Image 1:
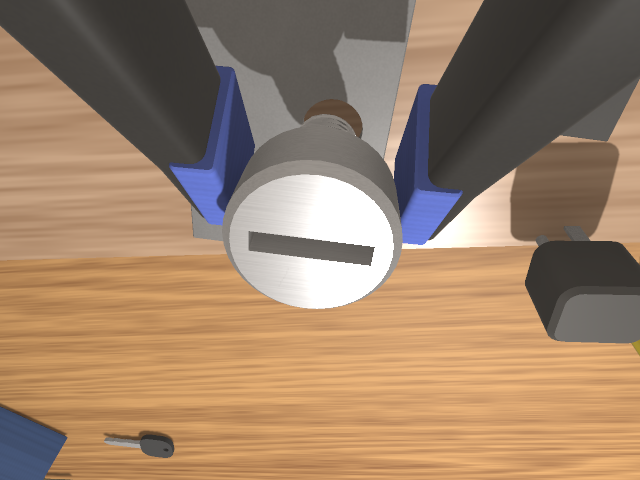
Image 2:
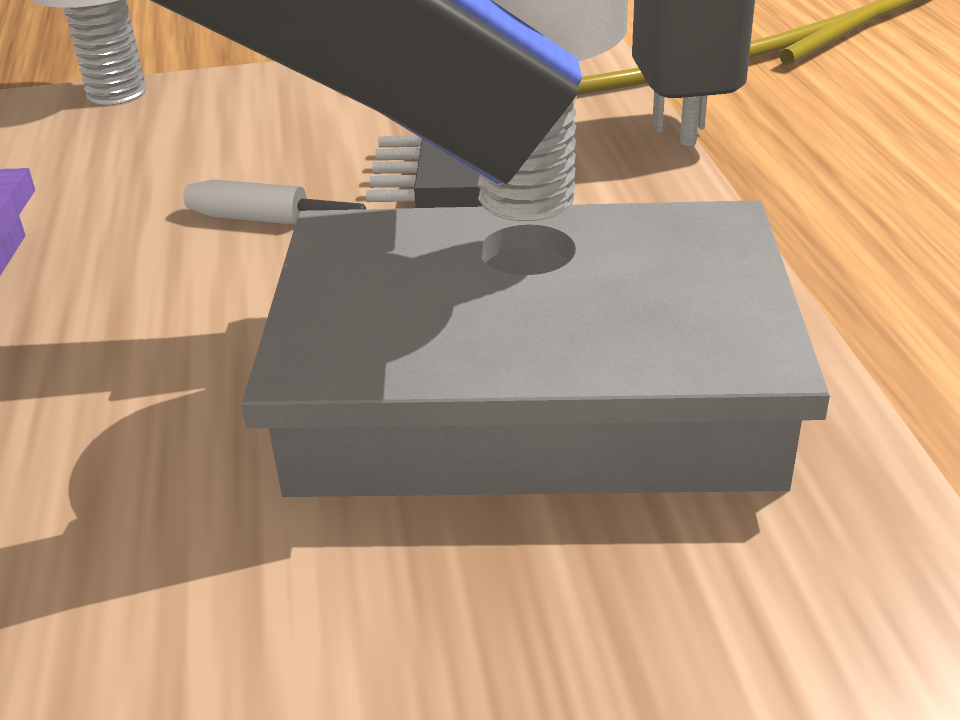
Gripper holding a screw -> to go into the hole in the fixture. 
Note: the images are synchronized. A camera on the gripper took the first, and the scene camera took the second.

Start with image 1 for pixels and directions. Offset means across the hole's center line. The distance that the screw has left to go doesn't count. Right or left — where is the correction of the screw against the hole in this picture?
Right
